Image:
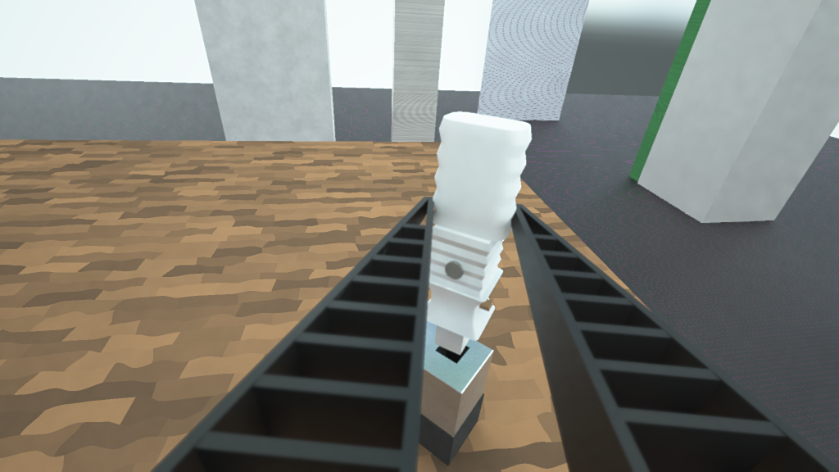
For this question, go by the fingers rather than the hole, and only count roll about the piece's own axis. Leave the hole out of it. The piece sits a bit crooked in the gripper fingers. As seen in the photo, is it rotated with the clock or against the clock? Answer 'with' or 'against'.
with

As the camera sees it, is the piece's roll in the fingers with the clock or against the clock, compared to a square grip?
with the clock

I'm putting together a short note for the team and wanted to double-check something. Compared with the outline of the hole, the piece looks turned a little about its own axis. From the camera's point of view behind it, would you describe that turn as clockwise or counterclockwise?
Counterclockwise

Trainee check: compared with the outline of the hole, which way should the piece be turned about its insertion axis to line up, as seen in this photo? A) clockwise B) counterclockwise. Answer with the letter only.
A

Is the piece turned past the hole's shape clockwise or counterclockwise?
counterclockwise

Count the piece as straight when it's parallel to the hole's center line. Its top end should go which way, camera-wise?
Toward the camera.

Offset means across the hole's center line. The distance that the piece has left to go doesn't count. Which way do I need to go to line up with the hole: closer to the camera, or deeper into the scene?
Deeper into the scene.
